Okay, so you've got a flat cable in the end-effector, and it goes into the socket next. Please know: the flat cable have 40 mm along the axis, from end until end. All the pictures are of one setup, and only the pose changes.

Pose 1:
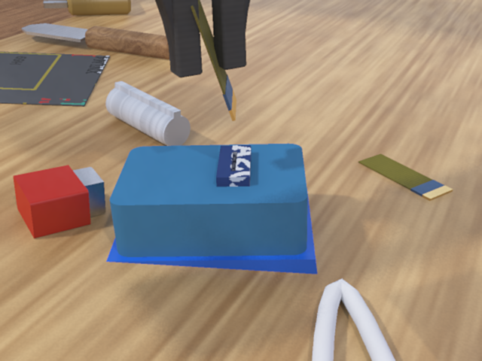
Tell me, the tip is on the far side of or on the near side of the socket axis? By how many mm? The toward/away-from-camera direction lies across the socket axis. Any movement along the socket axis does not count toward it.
Far side, 1.6 mm
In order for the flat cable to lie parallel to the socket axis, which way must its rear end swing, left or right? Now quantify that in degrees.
Right, 16°
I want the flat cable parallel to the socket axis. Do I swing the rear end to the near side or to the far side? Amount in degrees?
Far side, 5°
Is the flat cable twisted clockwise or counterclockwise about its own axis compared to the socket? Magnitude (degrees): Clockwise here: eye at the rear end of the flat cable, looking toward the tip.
0°
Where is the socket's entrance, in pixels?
[234, 160]
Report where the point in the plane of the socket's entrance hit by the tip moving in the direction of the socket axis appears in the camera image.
[236, 158]
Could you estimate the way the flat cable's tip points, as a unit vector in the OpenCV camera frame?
[0.30, 0.79, 0.53]

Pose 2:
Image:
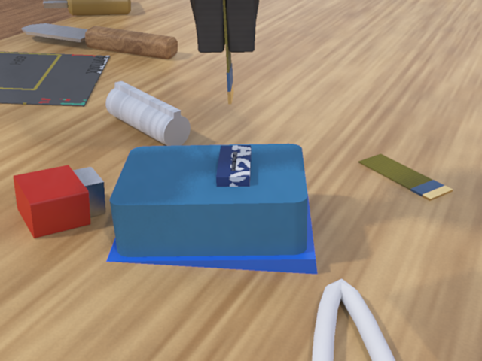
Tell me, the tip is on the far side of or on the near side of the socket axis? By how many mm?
Near side, 2.6 mm
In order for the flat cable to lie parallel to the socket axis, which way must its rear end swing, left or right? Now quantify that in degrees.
Right, 1°
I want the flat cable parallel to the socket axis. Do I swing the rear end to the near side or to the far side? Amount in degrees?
Near side, 7°
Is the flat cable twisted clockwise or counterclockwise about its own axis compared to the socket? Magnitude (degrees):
0°
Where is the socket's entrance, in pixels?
[234, 160]
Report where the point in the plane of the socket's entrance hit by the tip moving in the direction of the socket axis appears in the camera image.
[234, 163]
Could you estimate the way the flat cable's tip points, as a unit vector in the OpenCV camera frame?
[0.05, 0.93, 0.36]

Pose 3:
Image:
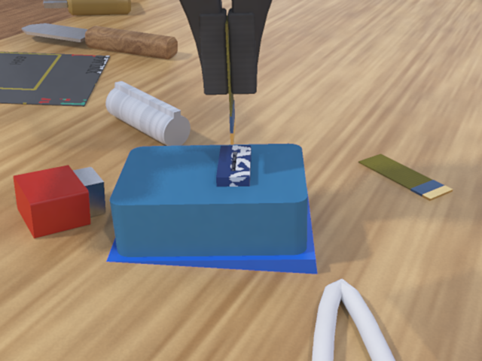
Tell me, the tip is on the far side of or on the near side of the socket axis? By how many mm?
0.0 mm
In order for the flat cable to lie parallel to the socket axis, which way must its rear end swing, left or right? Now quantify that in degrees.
0°
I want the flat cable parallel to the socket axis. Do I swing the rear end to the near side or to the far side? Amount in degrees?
0°
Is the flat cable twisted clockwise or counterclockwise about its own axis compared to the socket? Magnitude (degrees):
0°
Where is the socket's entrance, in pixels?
[234, 160]
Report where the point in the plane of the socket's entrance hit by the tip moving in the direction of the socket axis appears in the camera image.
[234, 160]
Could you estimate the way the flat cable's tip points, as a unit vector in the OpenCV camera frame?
[0.04, 0.88, 0.47]

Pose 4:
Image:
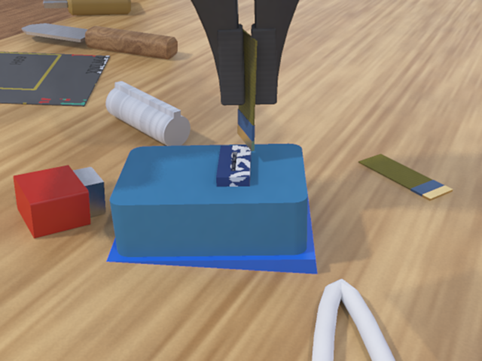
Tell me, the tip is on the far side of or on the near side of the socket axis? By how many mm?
Far side, 10.8 mm
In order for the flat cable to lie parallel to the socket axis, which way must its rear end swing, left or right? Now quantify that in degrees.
Left, 3°
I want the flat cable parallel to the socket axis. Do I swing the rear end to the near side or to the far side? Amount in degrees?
Far side, 3°
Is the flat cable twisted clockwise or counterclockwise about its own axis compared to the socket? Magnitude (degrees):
Counterclockwise, 22°
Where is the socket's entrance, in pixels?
[234, 160]
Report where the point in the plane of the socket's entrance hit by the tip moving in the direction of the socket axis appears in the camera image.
[245, 146]
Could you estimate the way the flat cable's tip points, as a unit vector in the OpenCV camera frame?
[-0.02, 0.86, 0.51]

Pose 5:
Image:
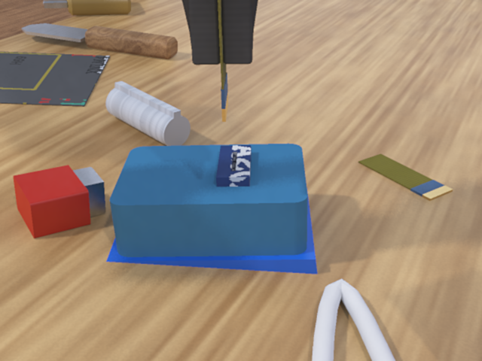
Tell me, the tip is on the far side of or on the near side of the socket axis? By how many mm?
Near side, 18.9 mm
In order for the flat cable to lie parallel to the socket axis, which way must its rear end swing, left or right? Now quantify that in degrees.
Left, 1°
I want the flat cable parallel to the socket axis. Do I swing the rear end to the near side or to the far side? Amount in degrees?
0°
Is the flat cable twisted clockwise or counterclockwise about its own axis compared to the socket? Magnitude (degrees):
0°
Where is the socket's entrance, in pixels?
[234, 160]
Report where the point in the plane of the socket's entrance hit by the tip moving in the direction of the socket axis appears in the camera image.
[229, 186]
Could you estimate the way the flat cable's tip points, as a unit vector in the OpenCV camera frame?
[0.03, 0.88, 0.47]

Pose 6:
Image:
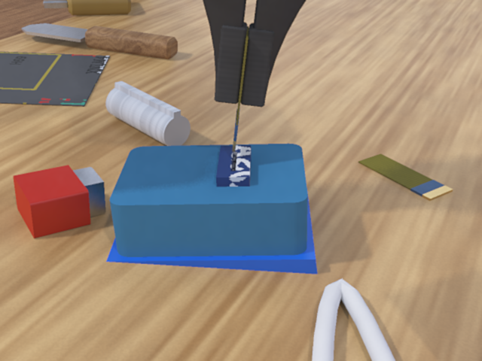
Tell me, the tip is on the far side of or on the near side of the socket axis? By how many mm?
Far side, 7.7 mm
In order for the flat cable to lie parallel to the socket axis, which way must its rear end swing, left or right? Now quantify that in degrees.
Left, 8°
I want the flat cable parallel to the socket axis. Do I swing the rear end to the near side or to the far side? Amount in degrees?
Far side, 1°
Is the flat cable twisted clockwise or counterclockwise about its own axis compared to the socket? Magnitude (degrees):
0°
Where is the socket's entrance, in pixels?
[234, 160]
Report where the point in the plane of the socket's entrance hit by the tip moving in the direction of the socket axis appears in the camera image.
[234, 150]
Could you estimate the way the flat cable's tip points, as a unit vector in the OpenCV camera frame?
[-0.11, 0.88, 0.47]

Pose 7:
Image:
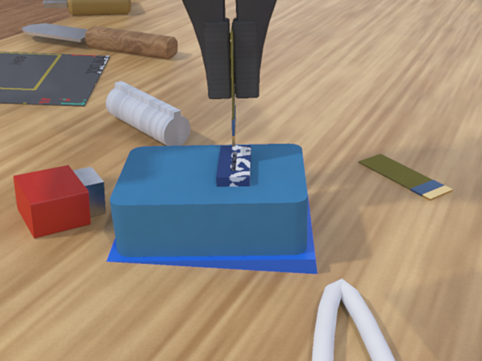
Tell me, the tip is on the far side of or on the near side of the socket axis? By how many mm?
Far side, 10.6 mm
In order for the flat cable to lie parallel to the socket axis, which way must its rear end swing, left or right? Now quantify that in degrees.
Left, 1°
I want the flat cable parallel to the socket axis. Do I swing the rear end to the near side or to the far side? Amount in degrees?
Near side, 2°
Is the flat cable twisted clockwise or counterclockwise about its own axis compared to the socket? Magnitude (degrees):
Counterclockwise, 1°
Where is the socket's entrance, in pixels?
[234, 160]
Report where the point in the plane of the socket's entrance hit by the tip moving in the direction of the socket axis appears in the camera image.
[234, 147]
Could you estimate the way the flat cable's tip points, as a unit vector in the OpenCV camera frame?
[0.01, 0.90, 0.43]
